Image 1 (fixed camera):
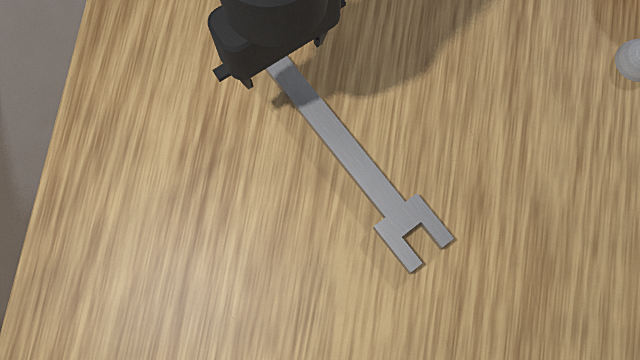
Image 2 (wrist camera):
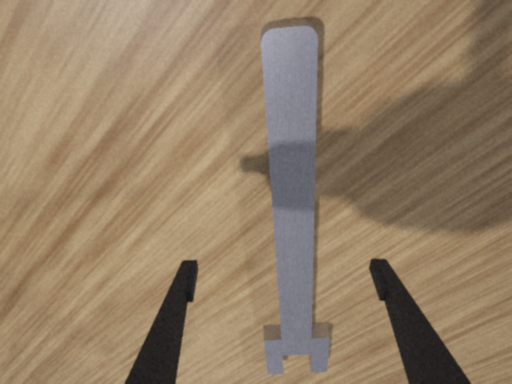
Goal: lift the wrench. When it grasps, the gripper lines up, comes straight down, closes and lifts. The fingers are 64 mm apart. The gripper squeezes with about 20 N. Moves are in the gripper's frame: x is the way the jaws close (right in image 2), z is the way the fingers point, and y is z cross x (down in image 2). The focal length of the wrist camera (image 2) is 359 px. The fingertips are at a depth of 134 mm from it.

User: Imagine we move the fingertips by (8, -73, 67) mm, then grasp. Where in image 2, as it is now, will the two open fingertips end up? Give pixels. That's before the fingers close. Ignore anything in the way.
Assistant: (218, 13) and (378, 11)

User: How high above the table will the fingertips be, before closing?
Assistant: 5 mm

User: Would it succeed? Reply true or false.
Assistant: false
